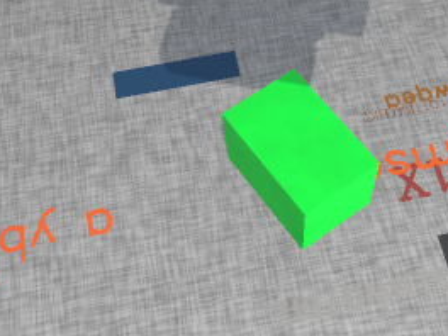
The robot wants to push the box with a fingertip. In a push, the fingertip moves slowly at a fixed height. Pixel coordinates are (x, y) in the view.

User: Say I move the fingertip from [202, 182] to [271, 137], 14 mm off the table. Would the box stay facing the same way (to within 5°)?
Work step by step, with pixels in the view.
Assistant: In the view, it goes mostly right.
The center of mass is at [298, 160]. Projected to the push's height, it's at [298, 168].
The push's line passes above the center of mass.
Pushing right, above the center of mass, turns it clockwise.
Answer: No
